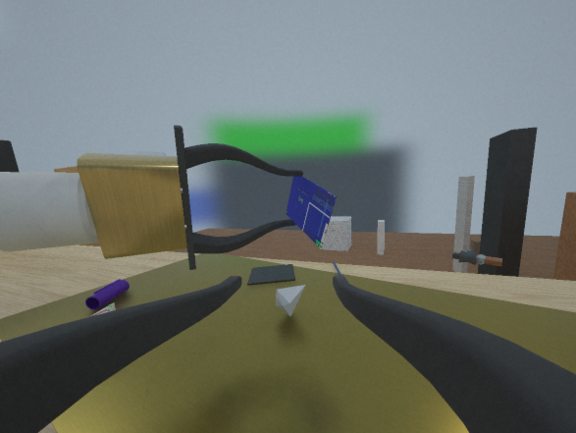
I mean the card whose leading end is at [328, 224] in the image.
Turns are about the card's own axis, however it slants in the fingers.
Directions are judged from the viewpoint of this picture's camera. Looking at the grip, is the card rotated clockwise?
yes
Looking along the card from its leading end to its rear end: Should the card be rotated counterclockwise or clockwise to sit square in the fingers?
counterclockwise
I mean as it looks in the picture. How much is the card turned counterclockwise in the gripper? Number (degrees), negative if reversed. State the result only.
-6
